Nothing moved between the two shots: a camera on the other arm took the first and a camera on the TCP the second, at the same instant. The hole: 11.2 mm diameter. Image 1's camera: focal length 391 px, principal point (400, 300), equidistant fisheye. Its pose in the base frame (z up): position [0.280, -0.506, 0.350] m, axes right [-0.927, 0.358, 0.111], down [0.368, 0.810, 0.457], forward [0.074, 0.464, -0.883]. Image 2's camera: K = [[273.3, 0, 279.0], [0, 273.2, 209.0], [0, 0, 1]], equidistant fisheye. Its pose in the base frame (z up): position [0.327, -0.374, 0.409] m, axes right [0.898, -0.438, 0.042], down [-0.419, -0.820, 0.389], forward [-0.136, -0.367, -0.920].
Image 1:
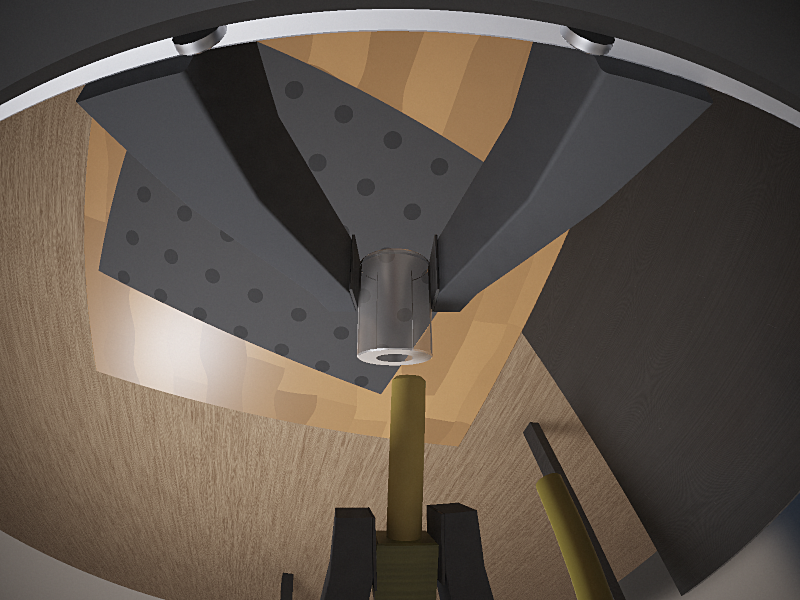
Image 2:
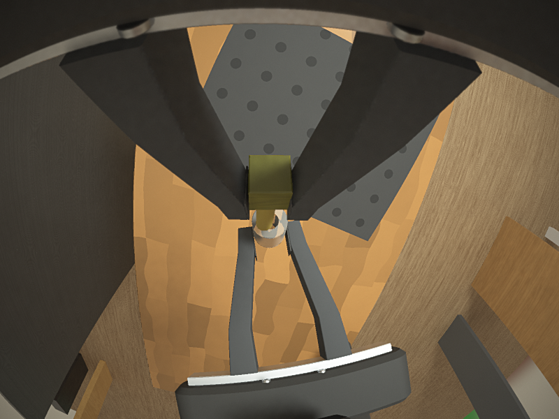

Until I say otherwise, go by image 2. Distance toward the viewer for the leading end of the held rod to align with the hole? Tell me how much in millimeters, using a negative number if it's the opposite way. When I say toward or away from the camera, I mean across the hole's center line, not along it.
-4
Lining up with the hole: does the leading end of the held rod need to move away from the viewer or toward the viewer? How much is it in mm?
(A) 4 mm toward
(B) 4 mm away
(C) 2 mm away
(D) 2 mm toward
B
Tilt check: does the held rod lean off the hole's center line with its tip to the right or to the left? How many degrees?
Left, 2 deg
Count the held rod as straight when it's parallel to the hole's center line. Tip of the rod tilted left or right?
Left
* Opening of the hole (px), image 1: (394, 358)
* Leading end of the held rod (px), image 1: (408, 376)
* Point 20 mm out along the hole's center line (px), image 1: (395, 425)
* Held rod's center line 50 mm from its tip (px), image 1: (403, 550)
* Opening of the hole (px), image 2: (269, 220)
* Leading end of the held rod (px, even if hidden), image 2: (264, 223)
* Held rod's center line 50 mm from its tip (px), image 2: (268, 188)
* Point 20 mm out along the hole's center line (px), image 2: (270, 210)
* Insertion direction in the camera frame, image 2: [-0.05, 0.33, 0.94]
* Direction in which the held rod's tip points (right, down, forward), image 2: [-0.09, 0.34, 0.94]
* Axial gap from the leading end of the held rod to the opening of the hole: 6 mm
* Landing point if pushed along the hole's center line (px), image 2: (264, 226)
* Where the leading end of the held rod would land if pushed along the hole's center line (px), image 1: (408, 355)
